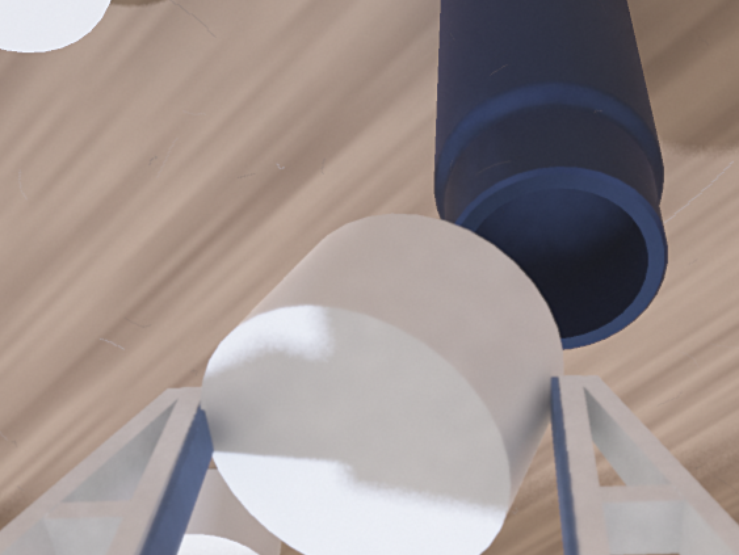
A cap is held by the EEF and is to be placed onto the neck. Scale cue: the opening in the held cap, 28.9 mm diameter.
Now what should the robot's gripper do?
Tilt the cap's rear end 17.9° right and 10.0° away from the camera, pivoting on its leading end. Move the cap 15.6 mm right. Then push it straight on.

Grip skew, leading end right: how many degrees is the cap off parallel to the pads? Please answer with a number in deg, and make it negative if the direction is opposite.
+17.8
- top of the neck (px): (555, 268)
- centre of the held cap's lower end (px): (423, 349)
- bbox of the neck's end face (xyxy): [448, 174, 664, 350]
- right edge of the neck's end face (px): (663, 265)
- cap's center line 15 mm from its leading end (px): (372, 423)
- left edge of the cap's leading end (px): (292, 330)
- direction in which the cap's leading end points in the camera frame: [0.30, -0.58, 0.75]
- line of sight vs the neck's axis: 36.9°
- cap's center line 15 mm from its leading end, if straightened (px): (419, 445)
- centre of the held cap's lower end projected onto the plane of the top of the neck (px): (427, 269)
